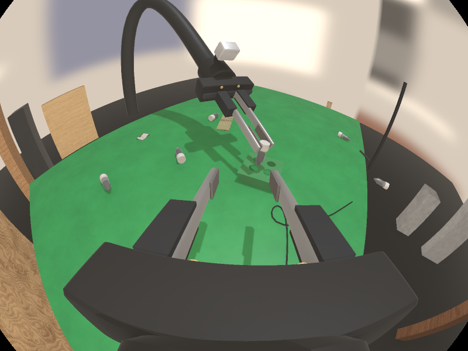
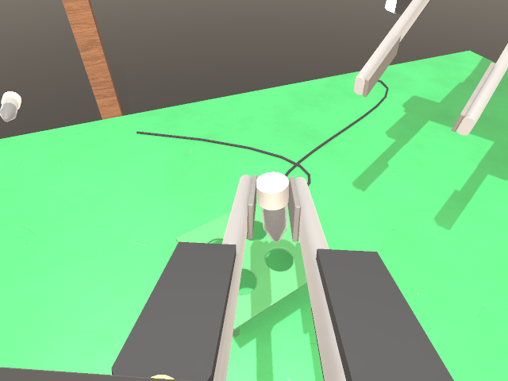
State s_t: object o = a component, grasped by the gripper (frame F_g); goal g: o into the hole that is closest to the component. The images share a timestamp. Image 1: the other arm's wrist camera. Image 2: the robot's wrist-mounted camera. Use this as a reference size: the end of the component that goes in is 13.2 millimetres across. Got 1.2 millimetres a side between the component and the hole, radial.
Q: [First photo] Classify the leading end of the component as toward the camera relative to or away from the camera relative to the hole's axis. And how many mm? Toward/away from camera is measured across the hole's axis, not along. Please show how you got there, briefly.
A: The first photo: tip at x=257, y=165, hole at x=253, y=167
The second photo: tip at x=276, y=240, hole at x=279, y=258
Let g be the gap along the axis, d the offset away from the first photo's camera, and s the offset to the right in the first photo
s ≈ 6.0 mm
In the first photo it looks 4.3 mm out along the axis: 0.79 g + 0.61 d - 0.01 s = 4.3
In the second photo it looks 9.8 mm out along the axis: 0.58 g - 0.64 d + 0.51 s = 9.8
Solving: g = 8.0 mm, d = -3.3 mm
Answer: Toward, 3.3 mm
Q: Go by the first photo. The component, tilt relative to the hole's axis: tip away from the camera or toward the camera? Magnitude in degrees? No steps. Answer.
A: Toward, 3°
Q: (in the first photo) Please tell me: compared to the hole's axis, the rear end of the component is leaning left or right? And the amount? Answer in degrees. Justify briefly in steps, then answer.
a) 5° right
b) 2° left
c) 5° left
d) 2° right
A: Tip at x=257, y=165
30 mm back along its center line: x=262, y=149
If it were straight, that would be at x=260, y=149
The difference has a component of 1.9 px right
At about 0.67 px/mm, that's 1.9 / 0.67 = 2.8 mm
Its rear end leans asin(2.8 / 30) = 5° that way, so its tip points left
Answer: a
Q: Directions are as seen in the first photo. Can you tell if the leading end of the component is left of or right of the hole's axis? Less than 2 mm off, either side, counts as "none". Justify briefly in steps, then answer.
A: Tip at x=257, y=165, hole at x=253, y=167
Gap along the axis ≈ 8.0 mm
Pushed straight in, it lands at x=256, y=169
Its miss has a component of 3.7 px right
Scale that way ≈ 0.61 px/mm
Offset = 3.7 / 0.61 = 6.1 mm
Answer: Right
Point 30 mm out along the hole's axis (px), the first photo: x=256, y=152
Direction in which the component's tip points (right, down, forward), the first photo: [-0.17, 0.76, 0.63]
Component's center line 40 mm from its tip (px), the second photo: x=272, y=186
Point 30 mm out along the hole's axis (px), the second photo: x=282, y=223
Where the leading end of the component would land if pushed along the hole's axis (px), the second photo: x=275, y=249
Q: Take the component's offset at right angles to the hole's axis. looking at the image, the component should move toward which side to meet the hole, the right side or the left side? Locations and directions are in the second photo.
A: the right side
